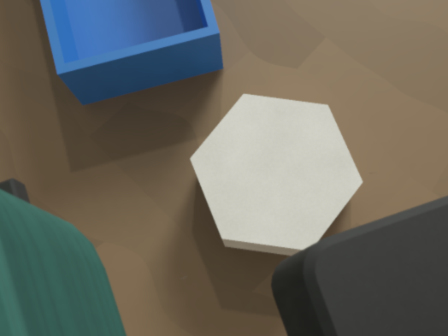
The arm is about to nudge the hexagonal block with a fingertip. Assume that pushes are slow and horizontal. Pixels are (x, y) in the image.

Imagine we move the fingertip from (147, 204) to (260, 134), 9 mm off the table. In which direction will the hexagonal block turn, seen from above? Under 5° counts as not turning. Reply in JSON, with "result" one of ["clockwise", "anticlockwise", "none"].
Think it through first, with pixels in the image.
In the image, it goes mostly right.
The center of mass is at (274, 178).
The push's line passes above the center of mass.
Pushing right, above the center of mass, turns it clockwise.
Answer: {"result": "clockwise"}
